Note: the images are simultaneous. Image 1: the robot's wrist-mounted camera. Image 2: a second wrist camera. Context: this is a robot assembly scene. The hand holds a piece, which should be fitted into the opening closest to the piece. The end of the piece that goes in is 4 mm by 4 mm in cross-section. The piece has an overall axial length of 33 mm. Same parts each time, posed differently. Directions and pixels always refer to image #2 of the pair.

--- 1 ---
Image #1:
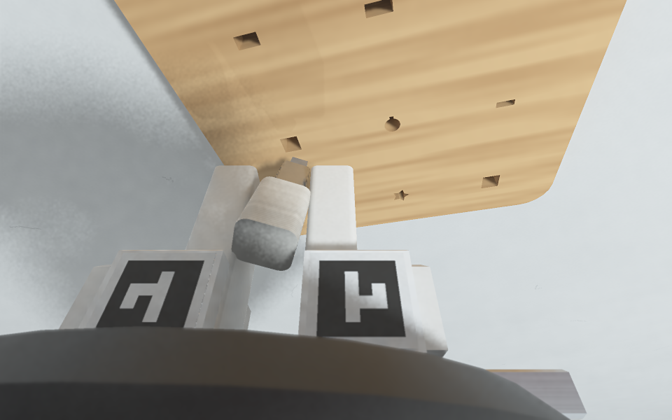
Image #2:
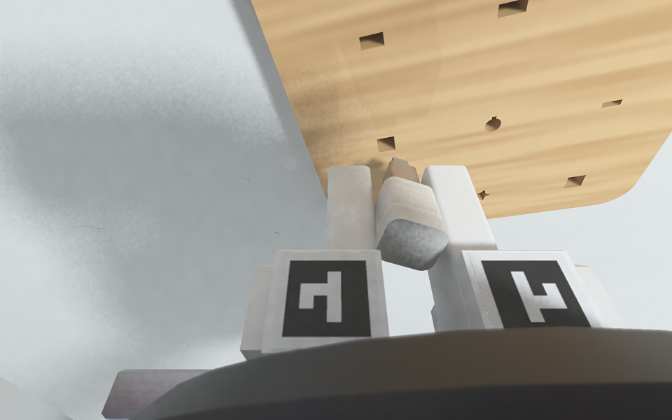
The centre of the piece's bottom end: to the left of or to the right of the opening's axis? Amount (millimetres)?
right, 1.9 mm
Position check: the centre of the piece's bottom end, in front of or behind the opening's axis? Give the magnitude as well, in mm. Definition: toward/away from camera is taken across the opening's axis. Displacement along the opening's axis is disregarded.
behind, 2.1 mm
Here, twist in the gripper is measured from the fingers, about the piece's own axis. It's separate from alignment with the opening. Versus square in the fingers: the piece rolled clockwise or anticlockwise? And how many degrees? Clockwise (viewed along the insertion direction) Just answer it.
clockwise, 16 deg
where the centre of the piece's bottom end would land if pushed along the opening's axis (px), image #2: (394, 149)
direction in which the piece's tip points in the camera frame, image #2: [0.09, -0.53, 0.84]

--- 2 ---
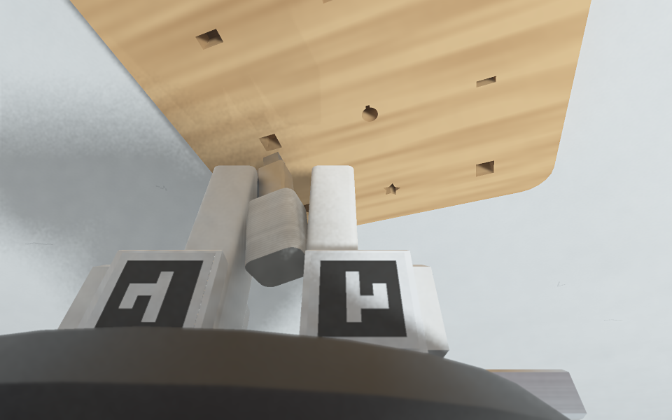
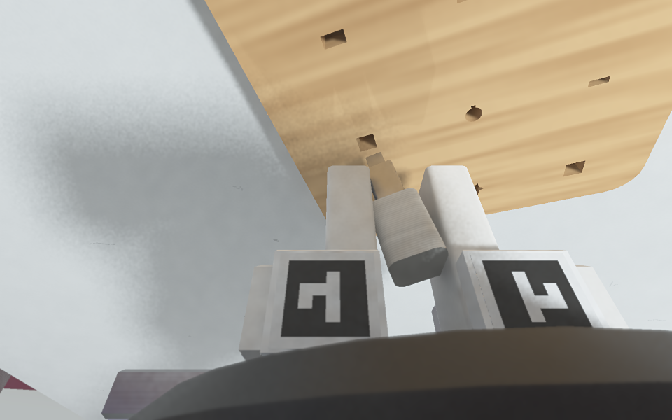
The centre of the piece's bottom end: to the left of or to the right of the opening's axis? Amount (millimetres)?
right, 1.6 mm
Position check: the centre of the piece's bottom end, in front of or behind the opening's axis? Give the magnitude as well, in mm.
behind, 0.9 mm
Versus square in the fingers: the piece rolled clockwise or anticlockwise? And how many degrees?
anticlockwise, 19 deg
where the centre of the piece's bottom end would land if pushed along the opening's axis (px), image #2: (373, 144)
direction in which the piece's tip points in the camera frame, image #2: [-0.17, -0.70, 0.70]

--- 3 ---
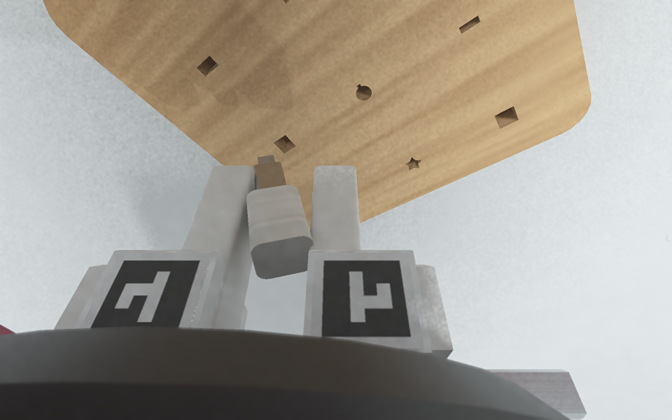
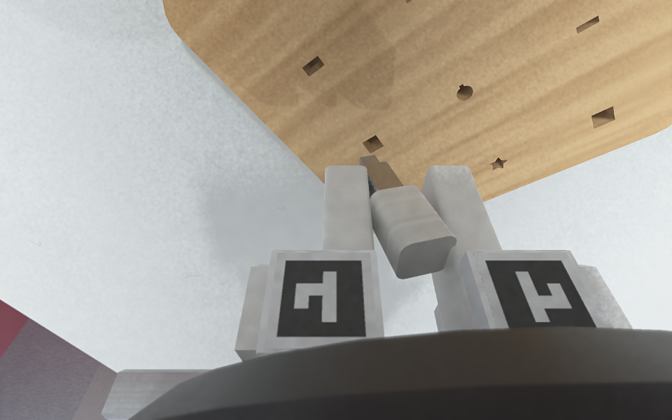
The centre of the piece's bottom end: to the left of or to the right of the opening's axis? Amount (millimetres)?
left, 2.1 mm
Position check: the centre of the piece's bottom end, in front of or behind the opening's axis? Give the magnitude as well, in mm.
in front, 3.7 mm
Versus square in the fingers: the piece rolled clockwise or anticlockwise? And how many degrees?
anticlockwise, 1 deg
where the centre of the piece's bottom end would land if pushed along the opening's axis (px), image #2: (365, 134)
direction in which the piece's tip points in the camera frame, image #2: [-0.25, -0.63, 0.74]
